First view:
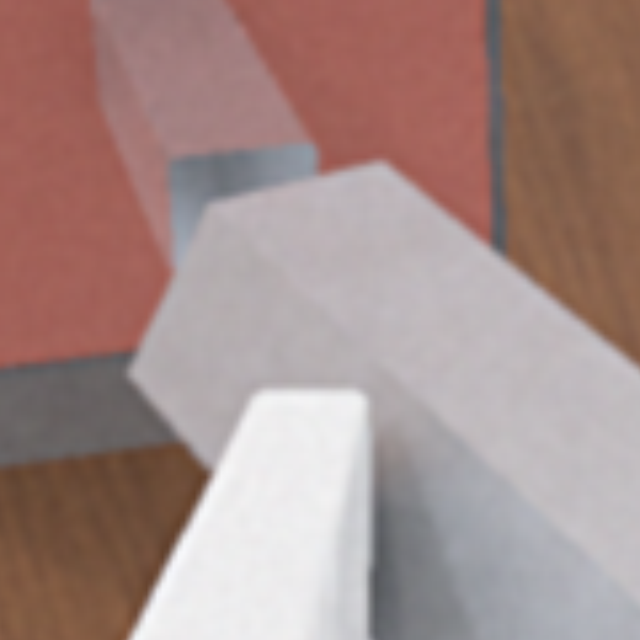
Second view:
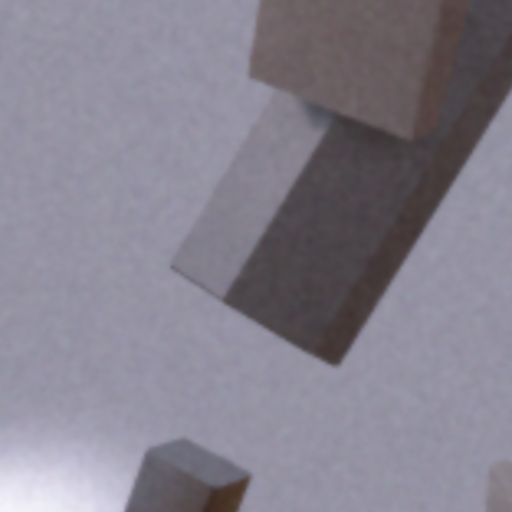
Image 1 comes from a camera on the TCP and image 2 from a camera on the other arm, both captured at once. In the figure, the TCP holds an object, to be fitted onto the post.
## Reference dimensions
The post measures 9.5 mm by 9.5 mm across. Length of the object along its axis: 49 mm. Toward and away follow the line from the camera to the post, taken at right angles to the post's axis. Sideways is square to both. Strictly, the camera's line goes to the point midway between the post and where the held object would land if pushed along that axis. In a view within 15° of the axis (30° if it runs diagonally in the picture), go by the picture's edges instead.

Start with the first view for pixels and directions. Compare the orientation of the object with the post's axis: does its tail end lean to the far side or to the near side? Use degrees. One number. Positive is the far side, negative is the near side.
11.4
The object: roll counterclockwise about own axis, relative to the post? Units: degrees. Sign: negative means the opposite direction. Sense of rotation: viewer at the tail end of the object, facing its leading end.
-29.3
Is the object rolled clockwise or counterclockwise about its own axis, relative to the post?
Clockwise
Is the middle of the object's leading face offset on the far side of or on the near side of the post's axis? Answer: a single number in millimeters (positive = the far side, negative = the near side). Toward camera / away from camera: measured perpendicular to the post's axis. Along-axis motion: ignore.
0.0
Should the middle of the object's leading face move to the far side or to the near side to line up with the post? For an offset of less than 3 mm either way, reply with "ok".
ok
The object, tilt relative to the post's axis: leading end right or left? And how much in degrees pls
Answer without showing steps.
Left, 12.0°
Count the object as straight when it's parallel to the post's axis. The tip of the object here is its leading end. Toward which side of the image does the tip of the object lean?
Left
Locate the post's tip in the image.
[246, 219]
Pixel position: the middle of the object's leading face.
[299, 324]
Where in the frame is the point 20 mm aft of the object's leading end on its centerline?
[471, 487]
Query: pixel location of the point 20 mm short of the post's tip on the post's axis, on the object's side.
[307, 341]
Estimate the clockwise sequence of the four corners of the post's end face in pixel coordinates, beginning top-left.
[166, 157], [316, 141], [323, 279], [176, 297]
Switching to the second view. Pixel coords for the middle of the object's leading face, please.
[253, 317]
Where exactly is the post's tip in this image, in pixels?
[199, 462]
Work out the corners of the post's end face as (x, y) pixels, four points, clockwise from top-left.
[143, 449], [184, 437], [254, 474], [216, 488]
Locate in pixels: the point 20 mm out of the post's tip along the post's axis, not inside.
[261, 296]
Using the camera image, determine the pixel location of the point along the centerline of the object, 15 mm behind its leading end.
[327, 197]
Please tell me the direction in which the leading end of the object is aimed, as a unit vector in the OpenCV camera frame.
[-0.52, 0.85, 0.10]
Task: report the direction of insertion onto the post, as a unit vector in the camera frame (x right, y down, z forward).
[-0.31, 0.91, 0.29]
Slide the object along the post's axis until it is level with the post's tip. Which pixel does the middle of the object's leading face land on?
[199, 462]
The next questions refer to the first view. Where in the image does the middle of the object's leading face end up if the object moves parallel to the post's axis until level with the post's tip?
[246, 219]
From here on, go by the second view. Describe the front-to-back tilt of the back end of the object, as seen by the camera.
Leaning away from the camera
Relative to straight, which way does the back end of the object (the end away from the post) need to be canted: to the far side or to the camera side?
Camera side
